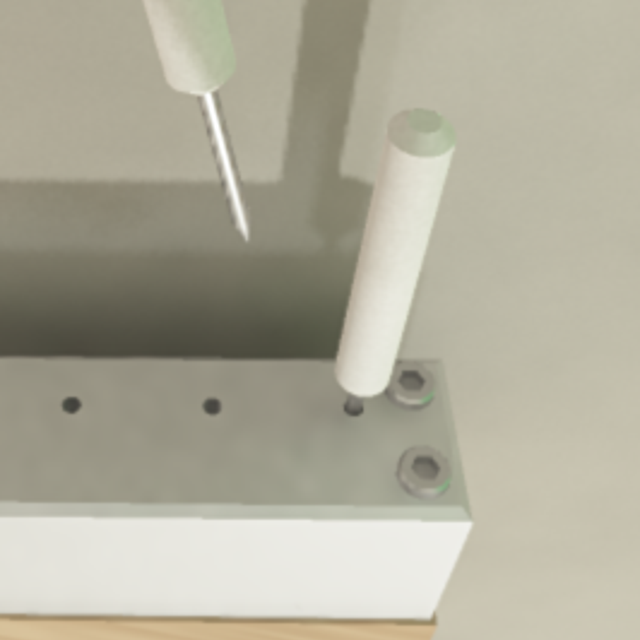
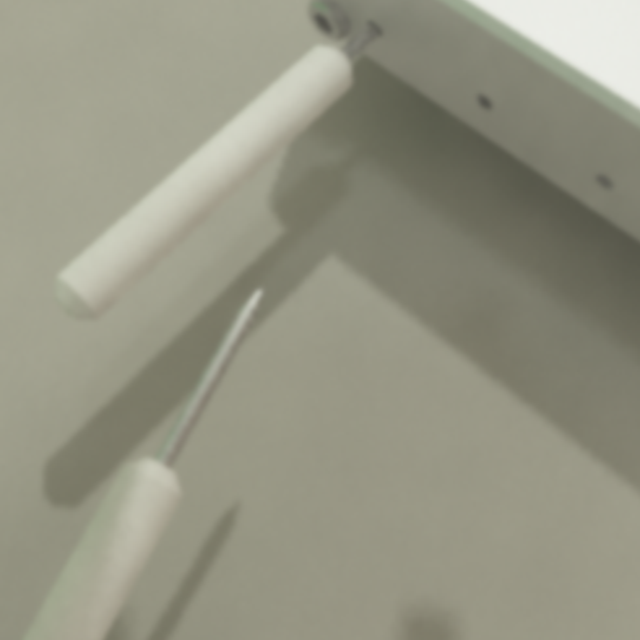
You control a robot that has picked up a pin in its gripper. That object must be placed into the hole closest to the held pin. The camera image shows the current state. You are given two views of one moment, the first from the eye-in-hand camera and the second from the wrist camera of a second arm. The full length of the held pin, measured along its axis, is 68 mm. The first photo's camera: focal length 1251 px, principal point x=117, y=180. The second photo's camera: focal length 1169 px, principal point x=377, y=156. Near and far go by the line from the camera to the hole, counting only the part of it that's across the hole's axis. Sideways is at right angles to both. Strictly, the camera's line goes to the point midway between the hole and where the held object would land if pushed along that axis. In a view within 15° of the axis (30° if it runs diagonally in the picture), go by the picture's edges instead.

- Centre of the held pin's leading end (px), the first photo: x=247, y=240
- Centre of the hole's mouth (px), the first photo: x=212, y=406
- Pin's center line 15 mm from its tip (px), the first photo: x=218, y=134
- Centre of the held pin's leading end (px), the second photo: x=261, y=289
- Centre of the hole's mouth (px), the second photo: x=484, y=101
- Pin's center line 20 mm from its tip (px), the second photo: x=169, y=452
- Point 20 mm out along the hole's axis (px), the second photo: x=379, y=206
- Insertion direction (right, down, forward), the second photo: [0.66, -0.64, 0.39]
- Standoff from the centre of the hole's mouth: 37.7 mm
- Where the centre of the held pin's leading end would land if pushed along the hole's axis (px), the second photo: x=473, y=80
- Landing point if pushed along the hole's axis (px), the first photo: x=227, y=425
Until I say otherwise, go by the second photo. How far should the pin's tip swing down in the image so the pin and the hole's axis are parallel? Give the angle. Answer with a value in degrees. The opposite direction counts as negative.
16
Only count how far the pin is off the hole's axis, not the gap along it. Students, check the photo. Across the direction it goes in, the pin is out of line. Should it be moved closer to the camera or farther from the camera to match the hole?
Farther
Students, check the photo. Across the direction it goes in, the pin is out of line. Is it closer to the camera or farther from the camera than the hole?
Closer
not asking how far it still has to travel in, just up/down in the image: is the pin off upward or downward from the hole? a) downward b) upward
b
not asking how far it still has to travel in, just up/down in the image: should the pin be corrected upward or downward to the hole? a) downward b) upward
a
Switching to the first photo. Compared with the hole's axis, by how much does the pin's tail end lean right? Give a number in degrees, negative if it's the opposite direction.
-15
